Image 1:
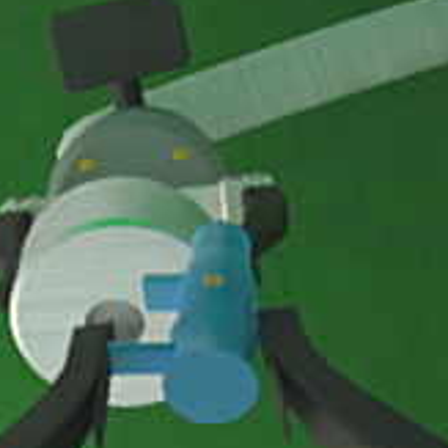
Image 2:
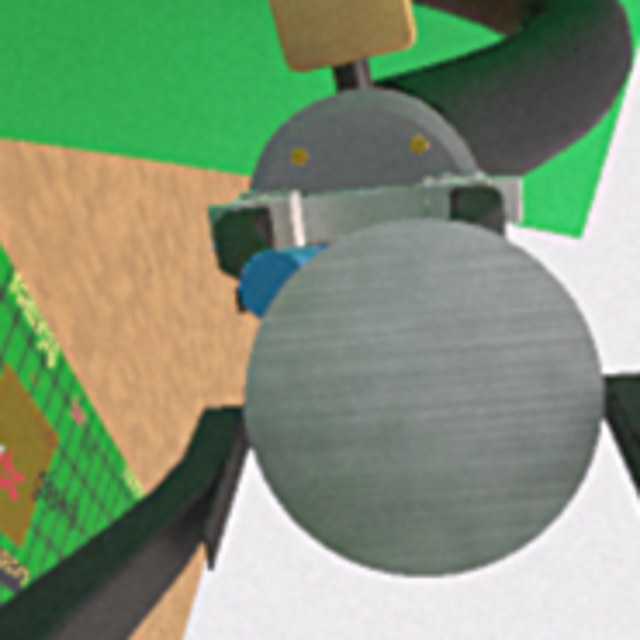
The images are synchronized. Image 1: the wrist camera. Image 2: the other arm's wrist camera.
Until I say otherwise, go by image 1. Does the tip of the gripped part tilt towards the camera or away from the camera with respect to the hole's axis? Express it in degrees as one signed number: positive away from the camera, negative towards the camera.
-0.3

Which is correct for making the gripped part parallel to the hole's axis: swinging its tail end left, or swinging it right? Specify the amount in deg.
6.8 degrees right

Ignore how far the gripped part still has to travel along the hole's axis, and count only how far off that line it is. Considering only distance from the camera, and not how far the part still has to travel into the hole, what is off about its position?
It is too close to the camera

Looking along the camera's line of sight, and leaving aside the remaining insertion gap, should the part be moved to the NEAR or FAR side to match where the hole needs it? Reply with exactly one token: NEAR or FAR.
FAR

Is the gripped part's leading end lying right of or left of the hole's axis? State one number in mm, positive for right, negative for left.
23

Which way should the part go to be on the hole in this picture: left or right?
left

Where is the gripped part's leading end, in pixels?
(221, 244)

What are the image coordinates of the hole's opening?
(114, 324)

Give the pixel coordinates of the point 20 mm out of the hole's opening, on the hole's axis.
(112, 381)

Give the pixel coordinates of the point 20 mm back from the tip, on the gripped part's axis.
(217, 297)

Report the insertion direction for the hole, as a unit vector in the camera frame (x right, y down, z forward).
[0.03, -0.57, 0.82]

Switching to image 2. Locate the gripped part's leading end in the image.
(273, 286)

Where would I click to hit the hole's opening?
(436, 389)

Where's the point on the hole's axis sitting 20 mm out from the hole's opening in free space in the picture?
(435, 379)

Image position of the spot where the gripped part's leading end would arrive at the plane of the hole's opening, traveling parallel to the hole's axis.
(272, 286)

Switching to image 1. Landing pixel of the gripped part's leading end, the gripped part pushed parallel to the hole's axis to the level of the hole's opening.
(220, 240)

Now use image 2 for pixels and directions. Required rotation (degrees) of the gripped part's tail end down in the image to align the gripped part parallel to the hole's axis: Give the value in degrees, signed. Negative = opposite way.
0.7
